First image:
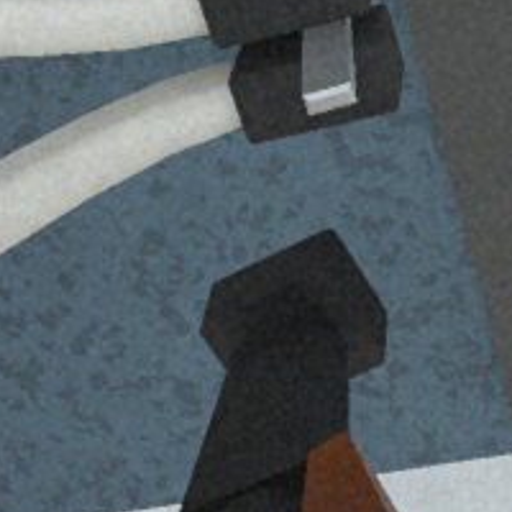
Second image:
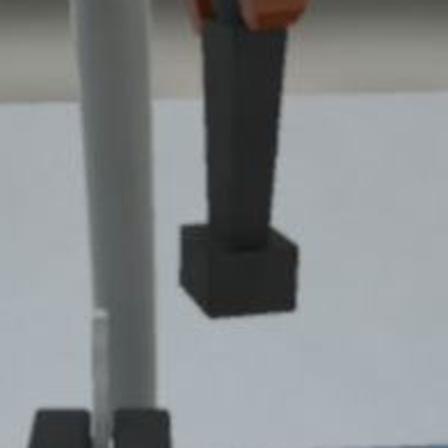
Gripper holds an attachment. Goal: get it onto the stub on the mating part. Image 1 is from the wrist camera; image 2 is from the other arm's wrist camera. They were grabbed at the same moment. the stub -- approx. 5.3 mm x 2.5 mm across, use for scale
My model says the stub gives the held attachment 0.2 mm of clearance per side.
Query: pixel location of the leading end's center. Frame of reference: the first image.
(299, 299)
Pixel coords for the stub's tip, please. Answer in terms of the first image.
(329, 101)
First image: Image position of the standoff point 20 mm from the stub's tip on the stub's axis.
(332, 182)
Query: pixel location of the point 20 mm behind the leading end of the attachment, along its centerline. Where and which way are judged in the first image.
(282, 402)
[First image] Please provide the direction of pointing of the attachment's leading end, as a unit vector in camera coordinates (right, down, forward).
[0.09, -0.47, 0.88]
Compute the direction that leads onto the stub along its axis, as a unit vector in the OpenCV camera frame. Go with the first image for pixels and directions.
[0.00, -0.45, 0.89]
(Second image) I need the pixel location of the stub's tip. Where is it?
(99, 313)
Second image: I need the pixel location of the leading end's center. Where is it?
(235, 298)
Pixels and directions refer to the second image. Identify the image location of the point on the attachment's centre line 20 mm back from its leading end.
(239, 160)
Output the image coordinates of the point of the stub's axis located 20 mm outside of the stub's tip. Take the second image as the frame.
(98, 182)
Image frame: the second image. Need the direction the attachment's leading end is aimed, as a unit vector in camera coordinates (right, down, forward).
[0.01, 0.93, 0.37]
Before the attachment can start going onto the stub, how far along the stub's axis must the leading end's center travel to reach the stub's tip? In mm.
4.6 mm
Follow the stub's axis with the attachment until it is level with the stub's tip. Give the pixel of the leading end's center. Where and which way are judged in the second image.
(234, 329)
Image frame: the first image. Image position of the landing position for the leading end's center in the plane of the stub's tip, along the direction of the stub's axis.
(299, 279)
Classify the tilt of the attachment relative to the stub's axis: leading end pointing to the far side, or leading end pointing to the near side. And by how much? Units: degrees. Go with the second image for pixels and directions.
5° to the far side
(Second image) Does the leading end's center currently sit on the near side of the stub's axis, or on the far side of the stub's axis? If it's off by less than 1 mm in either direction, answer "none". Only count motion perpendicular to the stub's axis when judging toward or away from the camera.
near side
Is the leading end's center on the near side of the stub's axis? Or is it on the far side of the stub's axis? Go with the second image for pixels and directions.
near side
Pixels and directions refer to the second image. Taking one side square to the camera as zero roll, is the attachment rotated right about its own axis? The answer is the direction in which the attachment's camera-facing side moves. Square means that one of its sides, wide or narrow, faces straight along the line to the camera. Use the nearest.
yes
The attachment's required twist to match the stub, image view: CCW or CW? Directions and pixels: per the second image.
CW
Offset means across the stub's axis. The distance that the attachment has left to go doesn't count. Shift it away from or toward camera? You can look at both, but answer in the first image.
Toward
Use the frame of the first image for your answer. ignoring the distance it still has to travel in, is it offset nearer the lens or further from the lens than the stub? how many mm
further from the lens, 21.8 mm
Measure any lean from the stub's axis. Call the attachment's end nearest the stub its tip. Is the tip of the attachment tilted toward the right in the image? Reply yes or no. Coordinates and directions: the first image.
yes
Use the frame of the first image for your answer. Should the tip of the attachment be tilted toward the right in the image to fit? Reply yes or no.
no
